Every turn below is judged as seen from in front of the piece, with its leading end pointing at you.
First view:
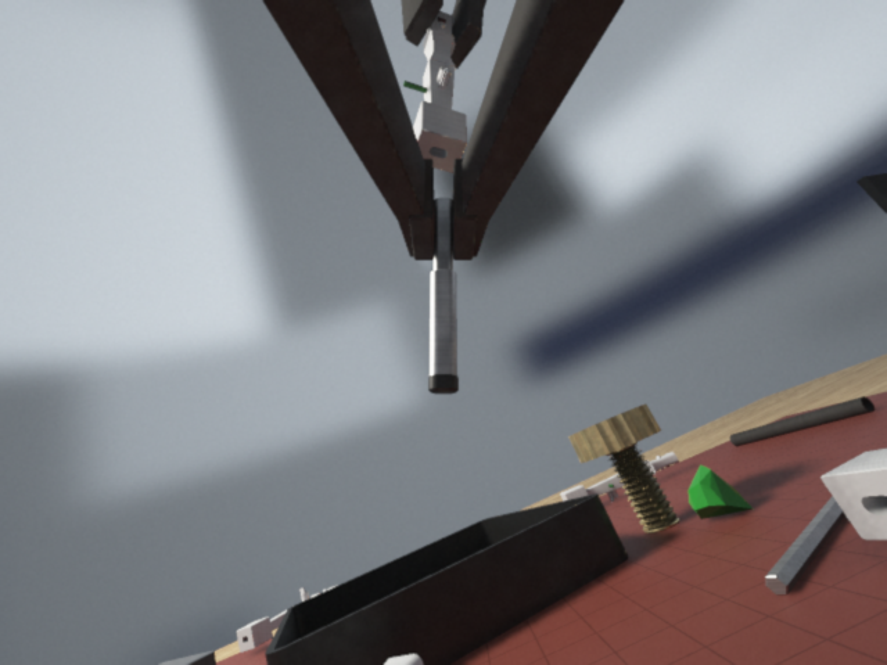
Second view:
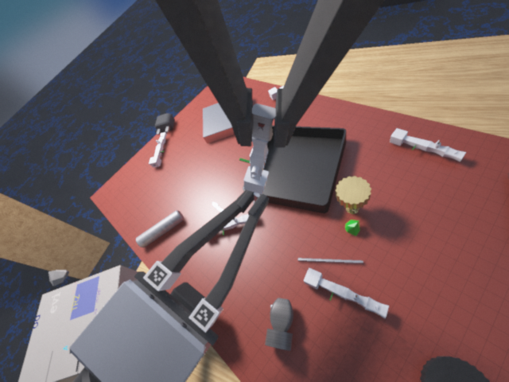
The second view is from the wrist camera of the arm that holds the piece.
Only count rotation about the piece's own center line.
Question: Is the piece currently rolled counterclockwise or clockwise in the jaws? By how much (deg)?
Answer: 14.4° counterclockwise
